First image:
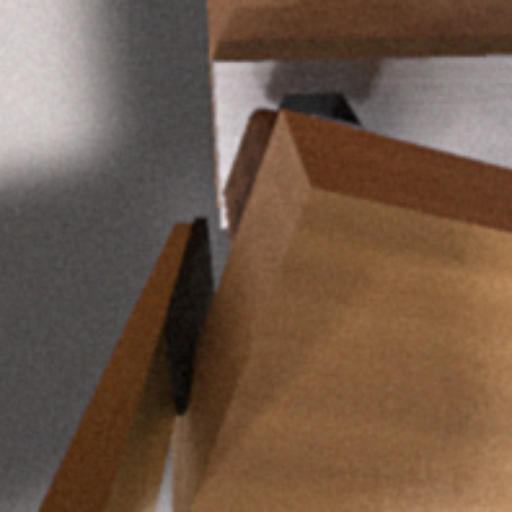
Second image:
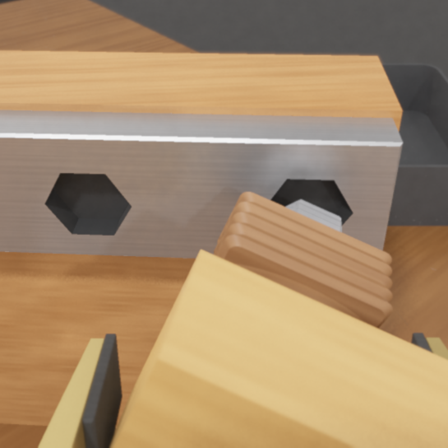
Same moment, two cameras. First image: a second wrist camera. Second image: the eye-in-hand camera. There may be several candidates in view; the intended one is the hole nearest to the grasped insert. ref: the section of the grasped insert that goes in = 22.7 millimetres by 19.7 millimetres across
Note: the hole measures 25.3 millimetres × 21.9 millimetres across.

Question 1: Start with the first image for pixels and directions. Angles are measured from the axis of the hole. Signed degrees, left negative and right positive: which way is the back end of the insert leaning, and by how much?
+10°
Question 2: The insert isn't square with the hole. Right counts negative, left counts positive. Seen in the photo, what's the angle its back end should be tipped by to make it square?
10°
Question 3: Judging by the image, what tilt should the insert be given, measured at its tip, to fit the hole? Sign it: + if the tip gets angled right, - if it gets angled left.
10°
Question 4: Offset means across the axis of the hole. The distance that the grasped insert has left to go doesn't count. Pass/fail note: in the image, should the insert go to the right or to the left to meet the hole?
To the left
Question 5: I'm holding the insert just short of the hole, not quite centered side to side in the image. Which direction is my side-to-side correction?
Leftward.
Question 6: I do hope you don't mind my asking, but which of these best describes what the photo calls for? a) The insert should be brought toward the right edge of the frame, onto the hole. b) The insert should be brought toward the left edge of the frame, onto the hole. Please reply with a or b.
b
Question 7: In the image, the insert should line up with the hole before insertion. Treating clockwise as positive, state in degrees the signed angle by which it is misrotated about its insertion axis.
+21°
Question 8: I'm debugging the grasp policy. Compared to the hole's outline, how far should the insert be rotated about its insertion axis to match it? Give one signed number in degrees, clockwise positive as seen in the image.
-21°
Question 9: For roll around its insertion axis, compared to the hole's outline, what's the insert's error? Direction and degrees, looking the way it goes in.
Clockwise 21°
